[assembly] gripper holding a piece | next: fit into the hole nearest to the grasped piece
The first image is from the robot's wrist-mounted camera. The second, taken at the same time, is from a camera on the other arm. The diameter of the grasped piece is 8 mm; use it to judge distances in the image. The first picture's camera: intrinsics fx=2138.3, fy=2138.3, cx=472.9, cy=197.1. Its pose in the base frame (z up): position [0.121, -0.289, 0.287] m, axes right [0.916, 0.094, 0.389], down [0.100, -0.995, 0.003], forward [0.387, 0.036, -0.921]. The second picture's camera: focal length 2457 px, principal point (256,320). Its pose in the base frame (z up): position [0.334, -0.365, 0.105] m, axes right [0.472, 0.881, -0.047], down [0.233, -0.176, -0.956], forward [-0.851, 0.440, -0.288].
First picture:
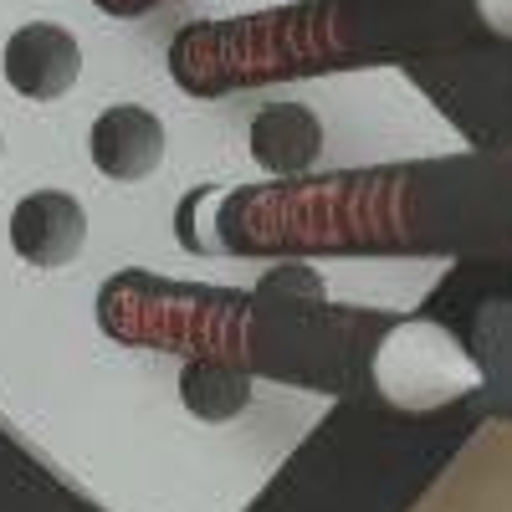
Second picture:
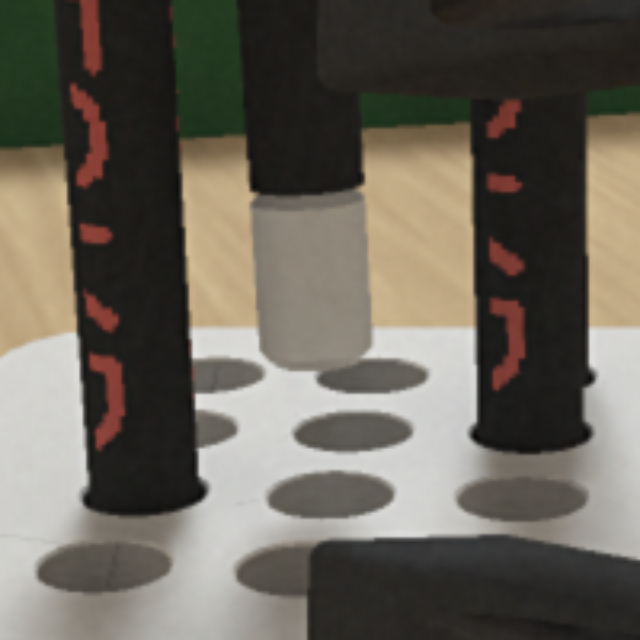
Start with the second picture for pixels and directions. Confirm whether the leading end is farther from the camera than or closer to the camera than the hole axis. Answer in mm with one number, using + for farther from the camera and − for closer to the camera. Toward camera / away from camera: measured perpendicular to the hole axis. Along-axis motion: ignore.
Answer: 0.9

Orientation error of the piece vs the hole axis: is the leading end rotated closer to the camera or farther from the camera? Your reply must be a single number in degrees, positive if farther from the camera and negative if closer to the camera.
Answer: -4

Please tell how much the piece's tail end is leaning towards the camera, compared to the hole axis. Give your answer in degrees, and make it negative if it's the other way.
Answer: -4

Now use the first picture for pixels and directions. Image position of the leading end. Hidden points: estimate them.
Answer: (226,222)

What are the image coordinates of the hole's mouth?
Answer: (211,221)

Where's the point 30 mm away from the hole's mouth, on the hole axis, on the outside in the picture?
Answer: (290,225)

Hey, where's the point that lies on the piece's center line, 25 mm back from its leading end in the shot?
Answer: (278,218)

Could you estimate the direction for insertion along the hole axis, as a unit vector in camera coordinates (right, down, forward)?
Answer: [-0.39, 0.00, 0.92]

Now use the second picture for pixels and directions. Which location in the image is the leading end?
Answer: (317,361)

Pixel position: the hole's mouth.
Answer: (330,494)

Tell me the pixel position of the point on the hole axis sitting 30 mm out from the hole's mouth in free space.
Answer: (313,79)

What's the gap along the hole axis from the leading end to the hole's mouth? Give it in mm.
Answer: 9.7 mm

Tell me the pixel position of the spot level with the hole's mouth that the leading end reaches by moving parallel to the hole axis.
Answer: (322,490)

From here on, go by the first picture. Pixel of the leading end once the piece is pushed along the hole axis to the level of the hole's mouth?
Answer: (203,221)
